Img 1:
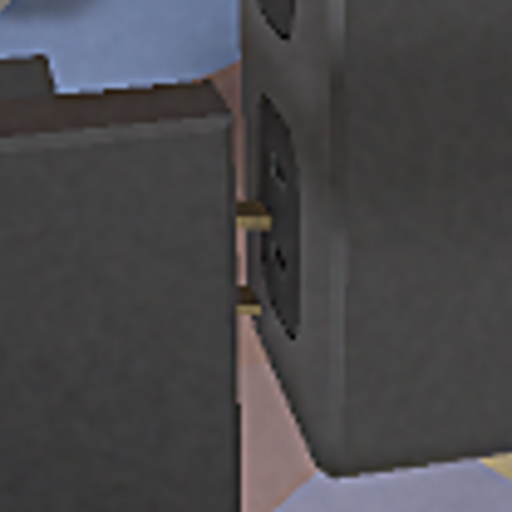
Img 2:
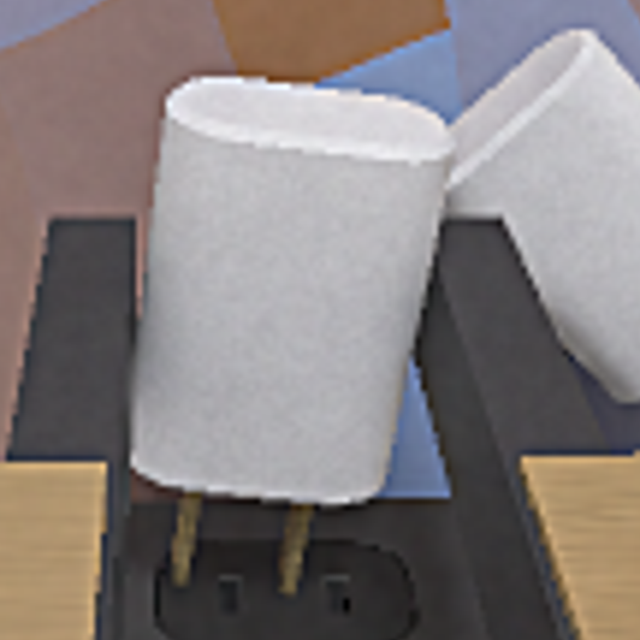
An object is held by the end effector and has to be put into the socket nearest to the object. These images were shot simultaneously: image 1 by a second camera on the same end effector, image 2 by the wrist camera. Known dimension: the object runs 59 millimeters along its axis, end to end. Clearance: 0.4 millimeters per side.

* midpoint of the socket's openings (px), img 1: (278, 216)
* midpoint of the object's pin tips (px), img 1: (261, 257)
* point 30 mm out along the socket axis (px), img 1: (54, 240)
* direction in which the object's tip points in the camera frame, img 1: [1.00, 0.00, 0.06]
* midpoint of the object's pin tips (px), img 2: (232, 575)
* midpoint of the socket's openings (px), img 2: (284, 594)
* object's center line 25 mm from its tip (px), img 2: (264, 395)
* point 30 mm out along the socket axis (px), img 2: (291, 367)
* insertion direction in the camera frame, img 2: [0.00, 0.94, 0.35]
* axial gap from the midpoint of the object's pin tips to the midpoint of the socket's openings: 2 mm
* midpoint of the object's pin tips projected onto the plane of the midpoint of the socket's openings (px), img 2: (232, 590)
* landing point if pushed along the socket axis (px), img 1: (277, 255)
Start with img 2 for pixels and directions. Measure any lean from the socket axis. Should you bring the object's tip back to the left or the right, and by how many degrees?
The right, 8°
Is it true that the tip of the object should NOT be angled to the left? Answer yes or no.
yes
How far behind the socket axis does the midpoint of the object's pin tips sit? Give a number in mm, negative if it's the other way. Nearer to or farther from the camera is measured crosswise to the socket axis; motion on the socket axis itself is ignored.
1
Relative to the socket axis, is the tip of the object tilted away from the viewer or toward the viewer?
away
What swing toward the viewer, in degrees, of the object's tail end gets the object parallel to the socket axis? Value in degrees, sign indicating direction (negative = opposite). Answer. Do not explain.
-3
